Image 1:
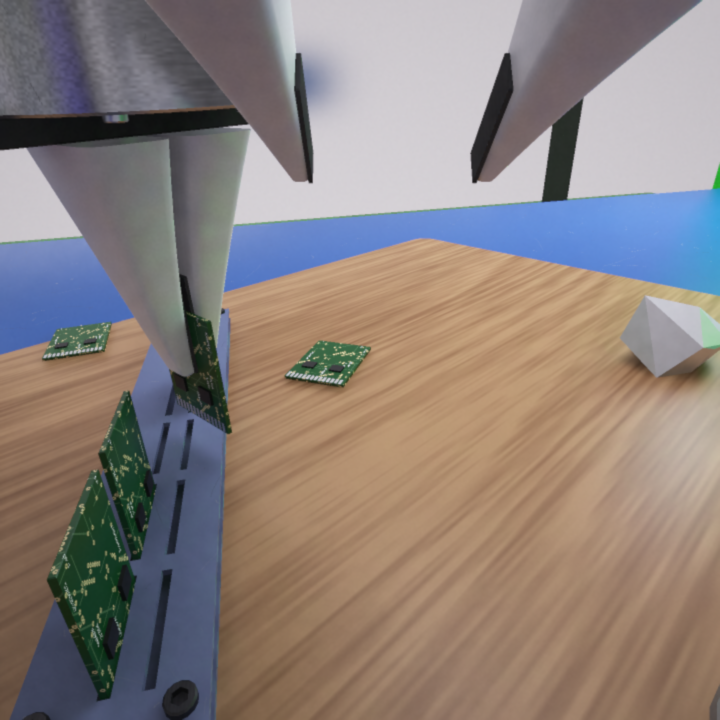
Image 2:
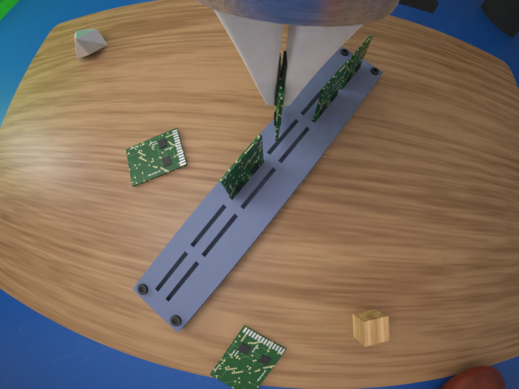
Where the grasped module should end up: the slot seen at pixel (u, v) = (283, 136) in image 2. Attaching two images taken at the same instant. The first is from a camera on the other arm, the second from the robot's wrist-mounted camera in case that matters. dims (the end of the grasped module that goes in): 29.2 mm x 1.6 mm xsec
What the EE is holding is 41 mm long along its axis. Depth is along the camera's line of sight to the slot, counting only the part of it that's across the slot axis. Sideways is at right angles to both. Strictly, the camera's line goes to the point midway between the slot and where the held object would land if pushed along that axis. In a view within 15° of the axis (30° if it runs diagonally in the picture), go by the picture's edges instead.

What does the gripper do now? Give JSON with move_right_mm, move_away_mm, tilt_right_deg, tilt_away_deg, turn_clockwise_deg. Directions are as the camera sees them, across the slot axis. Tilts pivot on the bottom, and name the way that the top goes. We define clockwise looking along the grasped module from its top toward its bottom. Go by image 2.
{"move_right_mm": 5.4, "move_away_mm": -5.7, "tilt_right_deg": -2, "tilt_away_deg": -1, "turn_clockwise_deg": 39}
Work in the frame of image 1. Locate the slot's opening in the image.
(186, 442)
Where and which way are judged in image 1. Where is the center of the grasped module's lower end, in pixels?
(203, 418)
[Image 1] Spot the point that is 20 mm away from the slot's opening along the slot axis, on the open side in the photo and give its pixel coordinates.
(176, 394)
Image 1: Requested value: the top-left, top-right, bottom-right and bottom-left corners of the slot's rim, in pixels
(186, 419), (194, 419), (186, 469), (178, 470)
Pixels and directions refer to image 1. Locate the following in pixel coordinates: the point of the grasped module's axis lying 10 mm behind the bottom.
(198, 393)
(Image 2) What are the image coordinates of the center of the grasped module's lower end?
(275, 119)
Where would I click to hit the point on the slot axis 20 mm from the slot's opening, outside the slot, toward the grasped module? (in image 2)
(285, 120)
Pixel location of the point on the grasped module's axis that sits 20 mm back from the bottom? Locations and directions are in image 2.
(277, 99)
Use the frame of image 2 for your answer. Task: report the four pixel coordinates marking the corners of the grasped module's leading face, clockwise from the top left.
(273, 99), (276, 99), (277, 140), (275, 140)
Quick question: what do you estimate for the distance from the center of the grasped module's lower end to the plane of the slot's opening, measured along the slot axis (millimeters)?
10.5 mm
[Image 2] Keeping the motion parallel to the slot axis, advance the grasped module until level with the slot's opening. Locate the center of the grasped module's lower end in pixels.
(275, 127)
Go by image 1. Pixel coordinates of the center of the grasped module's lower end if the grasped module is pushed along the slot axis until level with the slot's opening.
(208, 442)
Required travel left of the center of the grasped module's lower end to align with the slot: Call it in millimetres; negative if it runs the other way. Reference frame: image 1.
7.2
